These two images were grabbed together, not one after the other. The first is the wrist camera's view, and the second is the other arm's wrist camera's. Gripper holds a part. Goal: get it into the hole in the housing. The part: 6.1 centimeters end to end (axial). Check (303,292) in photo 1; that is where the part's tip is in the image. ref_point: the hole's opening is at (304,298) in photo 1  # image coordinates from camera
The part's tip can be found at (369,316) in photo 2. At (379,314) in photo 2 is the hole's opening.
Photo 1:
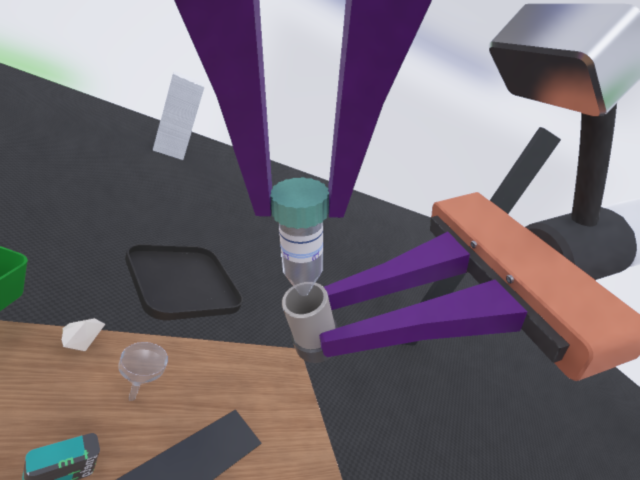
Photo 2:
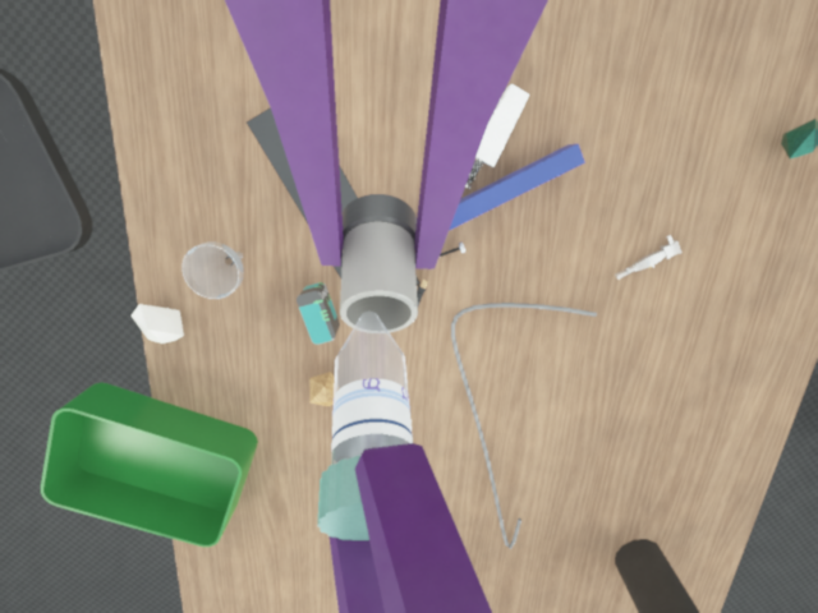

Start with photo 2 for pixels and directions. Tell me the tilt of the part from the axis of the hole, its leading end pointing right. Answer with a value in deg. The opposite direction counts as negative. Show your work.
Leading end at (369,316)
30 mm back along its center line: (371,399)
If it were straight, that would be at (368,408)
The difference has a component of 3.4 px right
At about 3.72 px/mm, that's 3.4 / 3.72 = 0.9 mm
Its back end leans asin(0.9 / 30) = 2° that way, so its leading end points left
So: -2

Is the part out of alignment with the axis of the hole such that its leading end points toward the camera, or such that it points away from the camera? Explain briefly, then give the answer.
If it were straight, the part would be seen about 57° from end-on
It's seen about 48° from end-on
Its back end leans 57 - 48 = 9° toward the camera, so its leading end points away from the camera
So: away

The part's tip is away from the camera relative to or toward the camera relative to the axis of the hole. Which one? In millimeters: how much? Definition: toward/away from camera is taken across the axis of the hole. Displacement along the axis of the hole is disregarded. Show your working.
Photo 2: leading end at (369,316), hole at (379,314)
Photo 1: leading end at (303,292), hole at (304,298)
Let g be the gap along the axis, d the offset away from photo 2's camera, and s the offset to the right in photo 2
s ≈ -3.0 mm
In photo 2 it looks 0.7 mm out along the axis: 0.84 g + 0.54 d + 0.01 s = 0.7
In photo 1 it looks 0.6 mm across the axis (right is positive): -1.0 d + 0.02 s = 0.6
Solving: g = 1.3 mm, d = -0.7 mm
So: 0.7 mm toward
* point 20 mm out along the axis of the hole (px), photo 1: (296,271)
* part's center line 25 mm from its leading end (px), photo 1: (302,256)
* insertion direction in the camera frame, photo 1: [0.16, 0.75, 0.64]
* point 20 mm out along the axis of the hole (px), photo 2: (379,372)
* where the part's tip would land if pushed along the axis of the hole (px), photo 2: (369,313)
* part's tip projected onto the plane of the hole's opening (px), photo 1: (304,294)

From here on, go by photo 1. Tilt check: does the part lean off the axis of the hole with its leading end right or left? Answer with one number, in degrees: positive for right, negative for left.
-10
